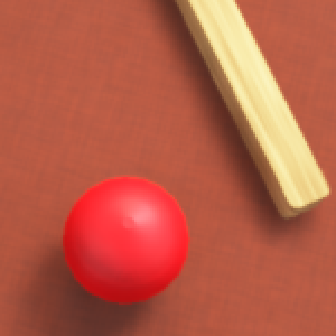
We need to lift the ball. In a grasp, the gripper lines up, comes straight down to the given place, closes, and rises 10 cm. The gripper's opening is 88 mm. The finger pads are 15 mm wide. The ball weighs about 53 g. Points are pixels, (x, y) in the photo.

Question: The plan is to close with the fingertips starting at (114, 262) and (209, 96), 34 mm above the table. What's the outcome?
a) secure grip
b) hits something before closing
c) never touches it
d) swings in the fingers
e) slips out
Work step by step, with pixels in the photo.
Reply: Way in: a finger hits the ball at (109, 251).
Answer: b
